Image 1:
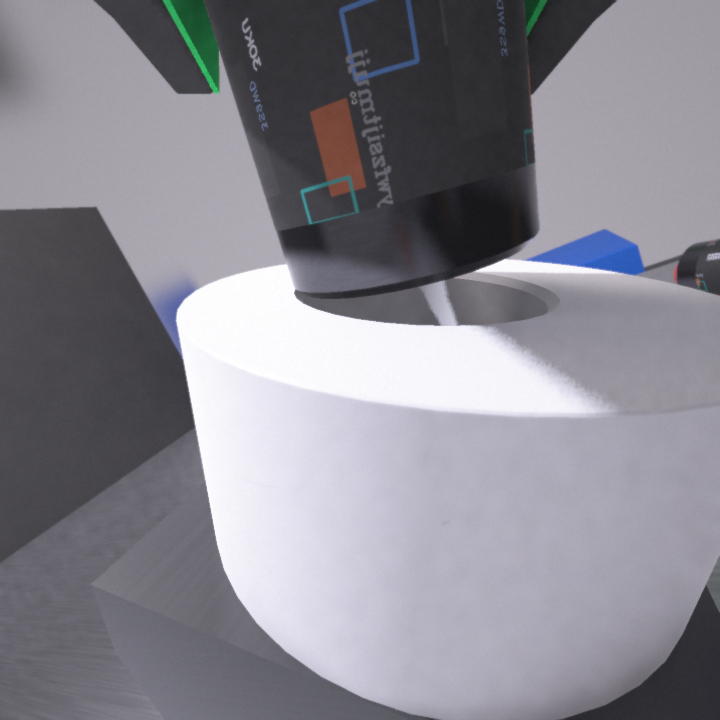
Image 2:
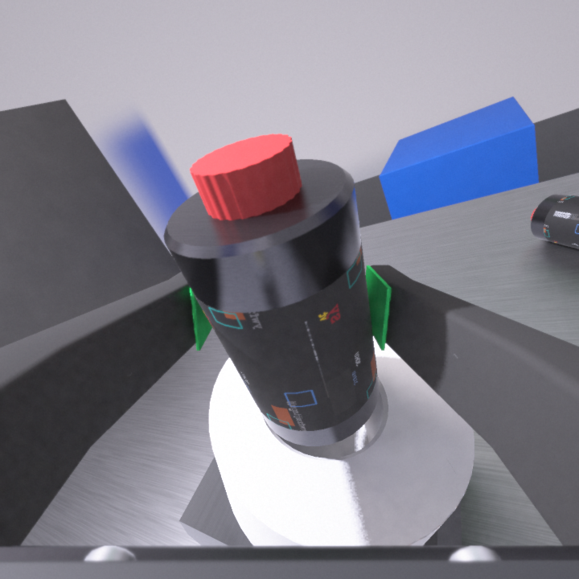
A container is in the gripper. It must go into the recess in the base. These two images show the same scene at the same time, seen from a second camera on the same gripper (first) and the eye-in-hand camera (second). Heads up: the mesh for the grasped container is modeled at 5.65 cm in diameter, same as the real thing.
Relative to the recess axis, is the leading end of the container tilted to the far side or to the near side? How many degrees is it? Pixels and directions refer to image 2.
2° to the far side

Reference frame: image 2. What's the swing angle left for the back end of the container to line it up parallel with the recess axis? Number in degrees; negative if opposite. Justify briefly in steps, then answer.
Leading end at (317, 388)
50 mm back along its center line: (293, 313)
If it were straight, that would be at (325, 310)
The difference has a component of 31.5 px left
At about 2.65 px/mm, that's 31.5 / 2.65 = 11.9 mm
Its back end leans asin(11.9 / 50) = 14° that way, so its leading end points right
So: -14

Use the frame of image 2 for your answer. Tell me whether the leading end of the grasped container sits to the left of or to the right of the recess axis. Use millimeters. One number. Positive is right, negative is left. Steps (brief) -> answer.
Leading end at (317, 388), recess at (323, 395)
Gap along the axis ≈ 6.5 mm
Pushed straight in, it lands at (317, 396)
Its miss has a component of 6.1 px left
Scale that way ≈ 2.07 px/mm
Offset = 6.1 / 2.07 = 2.9 mm
So: -2.9

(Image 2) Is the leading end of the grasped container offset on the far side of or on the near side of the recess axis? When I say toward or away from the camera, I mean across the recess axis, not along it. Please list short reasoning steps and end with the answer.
Image 2: leading end at (317, 388), recess at (323, 395)
Image 1: leading end at (410, 262), recess at (421, 288)
Let g be the gap along the axis, d the offset away from image 2's camera, and s the offset to the right in image 2
s ≈ -2.9 mm
In image 2 it looks 2.8 mm out along the axis: 0.56 g + 0.83 d + 0.01 s = 2.8
In image 1 it looks 6.1 mm out along the axis: 0.98 g + 0.2 d = 6.1
Solving: g = 6.4 mm, d = -0.9 mm
So: Near side
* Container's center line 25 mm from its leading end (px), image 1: (388, 146)
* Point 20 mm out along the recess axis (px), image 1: (426, 200)
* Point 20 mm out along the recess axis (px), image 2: (326, 369)
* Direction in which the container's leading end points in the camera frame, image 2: [0.24, 0.75, 0.62]
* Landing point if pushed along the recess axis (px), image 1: (409, 289)
